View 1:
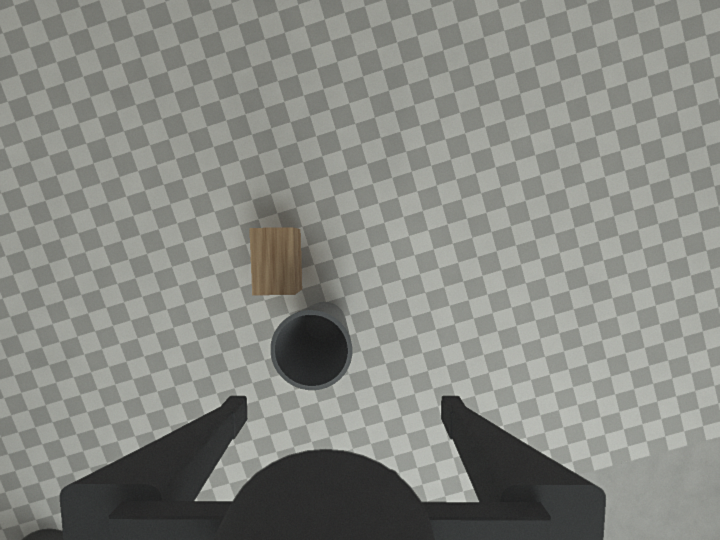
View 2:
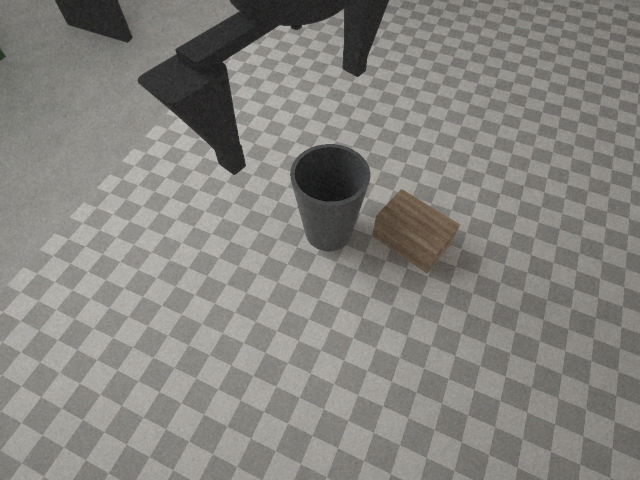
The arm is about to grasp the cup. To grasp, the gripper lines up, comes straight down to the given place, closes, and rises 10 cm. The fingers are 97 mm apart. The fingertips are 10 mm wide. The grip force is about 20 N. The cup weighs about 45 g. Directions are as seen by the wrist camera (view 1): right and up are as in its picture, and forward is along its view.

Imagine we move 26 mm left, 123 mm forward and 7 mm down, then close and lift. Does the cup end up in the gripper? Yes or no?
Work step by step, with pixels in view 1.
Open fingertips: [268, 354] and [376, 354]
Their height above the table: 38 mm
Way in: clear.
The fingers overlap it by 44 mm from their tips.
Width at the pads: 52 mm
Once gripped, the pads press on it about 10° from head-on.
Weight: about 45 g
Center of mass: [319, 334], 20 mm horizontally from the middle of where it's gripped
The pads can hold that.
Answer: Yes

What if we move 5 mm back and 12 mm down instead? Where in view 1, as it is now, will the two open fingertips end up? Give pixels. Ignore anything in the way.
[243, 438] and [443, 438]

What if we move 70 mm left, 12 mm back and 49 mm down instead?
[88, 525] and [296, 526]
